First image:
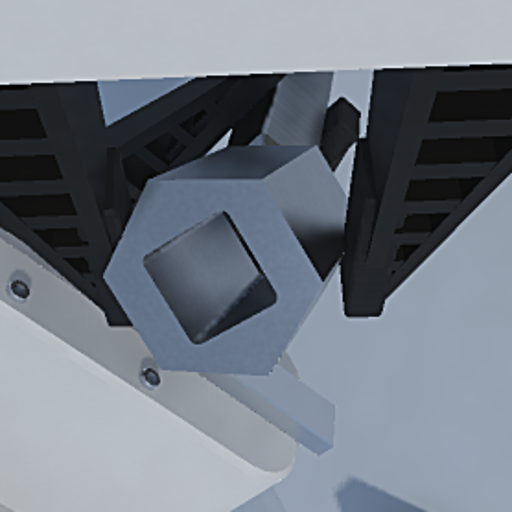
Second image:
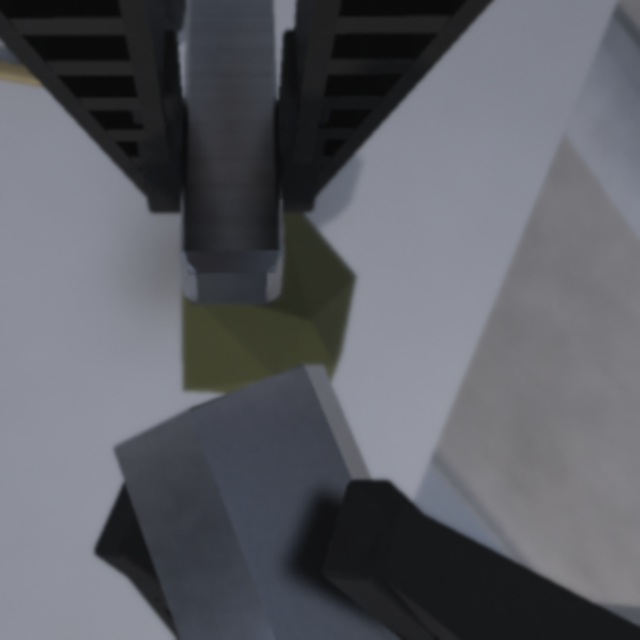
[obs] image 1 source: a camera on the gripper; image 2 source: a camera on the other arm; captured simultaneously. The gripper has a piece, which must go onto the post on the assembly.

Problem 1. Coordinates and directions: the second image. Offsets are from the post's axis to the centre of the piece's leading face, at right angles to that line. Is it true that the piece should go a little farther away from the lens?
No

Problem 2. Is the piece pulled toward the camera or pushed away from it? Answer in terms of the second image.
pushed

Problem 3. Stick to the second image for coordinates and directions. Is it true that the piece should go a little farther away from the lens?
No

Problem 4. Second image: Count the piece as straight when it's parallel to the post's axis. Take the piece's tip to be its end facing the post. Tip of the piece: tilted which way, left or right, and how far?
22° to the left

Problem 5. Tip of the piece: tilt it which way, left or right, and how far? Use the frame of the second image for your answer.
22° to the right

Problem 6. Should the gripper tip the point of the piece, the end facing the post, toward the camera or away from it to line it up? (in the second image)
Away from it

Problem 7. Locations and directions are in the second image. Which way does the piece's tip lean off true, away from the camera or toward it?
Toward

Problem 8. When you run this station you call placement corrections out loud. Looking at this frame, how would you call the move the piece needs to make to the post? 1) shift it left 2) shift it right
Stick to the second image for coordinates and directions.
2

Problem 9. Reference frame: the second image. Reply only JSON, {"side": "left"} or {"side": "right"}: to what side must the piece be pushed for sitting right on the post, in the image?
{"side": "right"}

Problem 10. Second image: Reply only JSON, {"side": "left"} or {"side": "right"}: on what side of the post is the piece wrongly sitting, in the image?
{"side": "left"}
